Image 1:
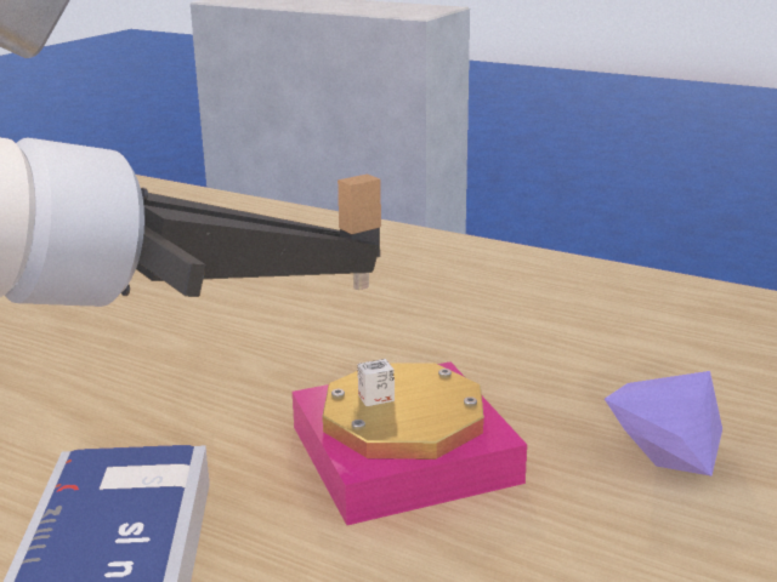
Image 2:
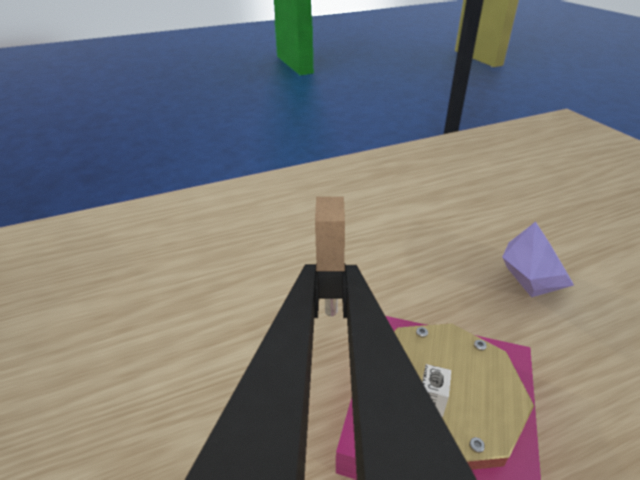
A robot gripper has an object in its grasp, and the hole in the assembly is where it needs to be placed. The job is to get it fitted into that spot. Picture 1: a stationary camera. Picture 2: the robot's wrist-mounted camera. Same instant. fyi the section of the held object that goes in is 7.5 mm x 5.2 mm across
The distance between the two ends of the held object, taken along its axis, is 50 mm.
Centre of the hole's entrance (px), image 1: (375, 366)
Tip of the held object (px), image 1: (361, 287)
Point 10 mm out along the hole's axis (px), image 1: (375, 344)
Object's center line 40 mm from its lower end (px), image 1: (359, 201)
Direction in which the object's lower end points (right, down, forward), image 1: [0.00, 0.92, 0.40]
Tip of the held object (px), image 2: (331, 310)
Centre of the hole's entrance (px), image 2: (436, 379)
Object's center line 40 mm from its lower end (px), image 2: (330, 231)
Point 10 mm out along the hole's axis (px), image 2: (440, 363)
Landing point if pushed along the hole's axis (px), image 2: (331, 334)
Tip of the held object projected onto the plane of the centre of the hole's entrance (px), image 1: (361, 317)

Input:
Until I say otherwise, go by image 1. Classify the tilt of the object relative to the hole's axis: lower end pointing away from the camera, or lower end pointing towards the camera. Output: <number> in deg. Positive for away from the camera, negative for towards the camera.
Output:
-1

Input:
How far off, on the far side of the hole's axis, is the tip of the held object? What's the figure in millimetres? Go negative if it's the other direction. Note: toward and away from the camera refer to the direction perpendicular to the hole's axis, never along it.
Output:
47

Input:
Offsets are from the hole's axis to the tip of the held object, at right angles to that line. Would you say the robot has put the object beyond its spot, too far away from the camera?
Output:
Yes

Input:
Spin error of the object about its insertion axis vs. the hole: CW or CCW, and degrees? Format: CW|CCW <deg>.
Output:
CCW 16

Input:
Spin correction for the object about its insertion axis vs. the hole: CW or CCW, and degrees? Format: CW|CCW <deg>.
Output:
CW 16

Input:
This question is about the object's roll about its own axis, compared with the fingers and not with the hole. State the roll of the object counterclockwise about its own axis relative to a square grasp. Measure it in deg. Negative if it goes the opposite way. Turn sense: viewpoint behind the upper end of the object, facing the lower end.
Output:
0

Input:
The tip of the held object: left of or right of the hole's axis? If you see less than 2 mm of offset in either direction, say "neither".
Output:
Left
